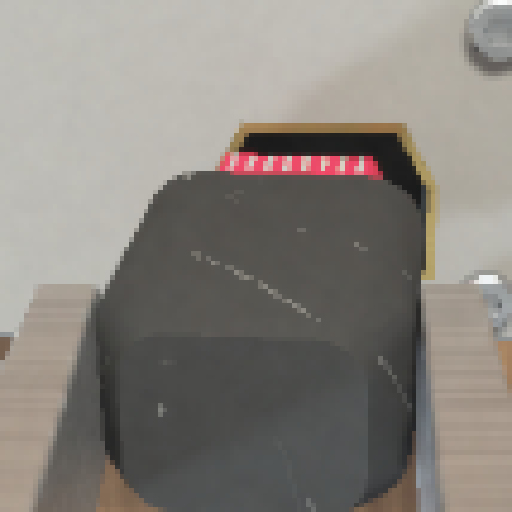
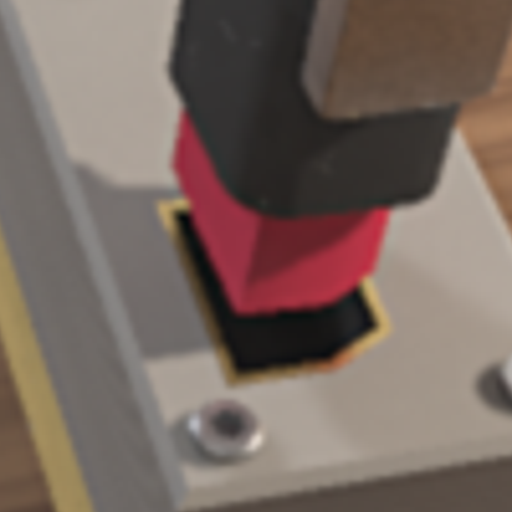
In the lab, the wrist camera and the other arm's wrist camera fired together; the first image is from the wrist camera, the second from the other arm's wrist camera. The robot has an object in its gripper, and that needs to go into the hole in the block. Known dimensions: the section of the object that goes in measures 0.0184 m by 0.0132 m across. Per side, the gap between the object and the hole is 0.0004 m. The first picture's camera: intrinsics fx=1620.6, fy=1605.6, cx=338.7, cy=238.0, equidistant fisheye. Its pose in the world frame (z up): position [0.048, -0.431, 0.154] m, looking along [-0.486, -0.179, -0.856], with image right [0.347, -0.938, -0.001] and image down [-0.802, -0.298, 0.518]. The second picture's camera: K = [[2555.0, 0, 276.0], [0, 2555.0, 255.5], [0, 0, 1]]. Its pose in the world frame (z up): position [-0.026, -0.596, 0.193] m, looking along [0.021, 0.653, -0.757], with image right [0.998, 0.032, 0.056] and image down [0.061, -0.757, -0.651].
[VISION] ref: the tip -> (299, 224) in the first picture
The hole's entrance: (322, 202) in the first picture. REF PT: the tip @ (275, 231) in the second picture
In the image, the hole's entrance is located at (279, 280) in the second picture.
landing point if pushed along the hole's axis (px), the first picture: (300, 205)
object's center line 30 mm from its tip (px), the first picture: (256, 378)
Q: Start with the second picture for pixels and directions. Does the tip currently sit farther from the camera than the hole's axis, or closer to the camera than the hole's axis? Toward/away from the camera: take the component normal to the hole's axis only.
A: farther
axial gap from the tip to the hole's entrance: 4.1 mm
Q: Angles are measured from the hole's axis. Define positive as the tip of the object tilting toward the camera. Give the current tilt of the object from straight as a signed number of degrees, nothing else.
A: 6
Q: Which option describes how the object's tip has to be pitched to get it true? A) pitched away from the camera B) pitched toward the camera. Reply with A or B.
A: A
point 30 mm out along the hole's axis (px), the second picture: (337, 22)
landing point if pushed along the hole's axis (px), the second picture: (268, 264)
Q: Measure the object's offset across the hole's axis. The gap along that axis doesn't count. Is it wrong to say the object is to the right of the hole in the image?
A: Yes
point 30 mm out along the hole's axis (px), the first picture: (318, 366)
